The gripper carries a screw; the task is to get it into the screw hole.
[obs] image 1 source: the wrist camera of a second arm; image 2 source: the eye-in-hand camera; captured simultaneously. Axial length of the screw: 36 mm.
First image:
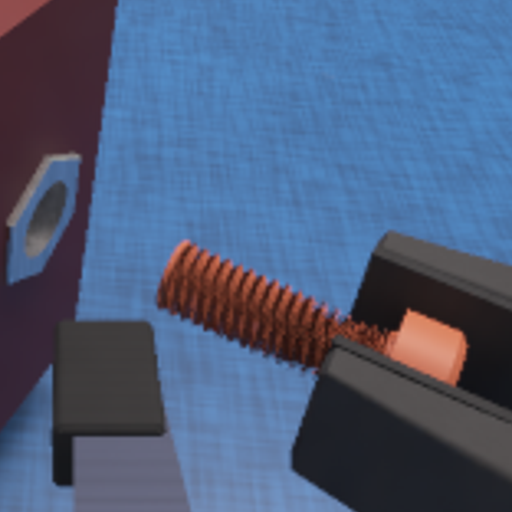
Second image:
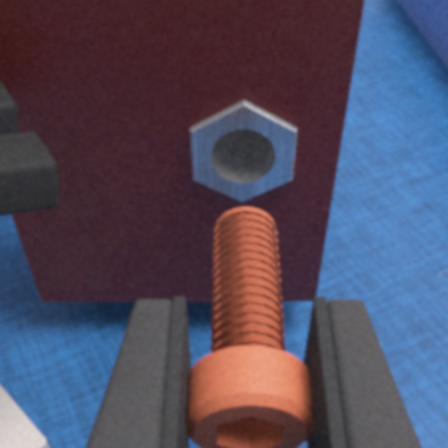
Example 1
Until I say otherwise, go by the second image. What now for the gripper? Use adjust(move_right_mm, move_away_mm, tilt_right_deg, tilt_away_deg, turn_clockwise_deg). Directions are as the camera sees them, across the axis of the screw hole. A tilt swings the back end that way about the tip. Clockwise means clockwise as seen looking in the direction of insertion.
adjust(0.0, 0.3, 0, 0, 0)
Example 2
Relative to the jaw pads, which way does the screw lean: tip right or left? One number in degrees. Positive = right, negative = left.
0
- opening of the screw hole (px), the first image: (46, 219)
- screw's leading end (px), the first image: (171, 273)
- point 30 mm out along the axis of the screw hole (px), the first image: (249, 310)
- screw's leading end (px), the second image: (244, 229)
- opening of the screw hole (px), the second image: (243, 157)
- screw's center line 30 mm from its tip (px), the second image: (248, 394)
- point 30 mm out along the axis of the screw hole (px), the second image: (246, 283)
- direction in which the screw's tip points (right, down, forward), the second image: [0.00, -0.76, 0.65]
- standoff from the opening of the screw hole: 19.0 mm
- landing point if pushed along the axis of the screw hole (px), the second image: (243, 155)
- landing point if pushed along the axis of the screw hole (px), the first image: (46, 217)
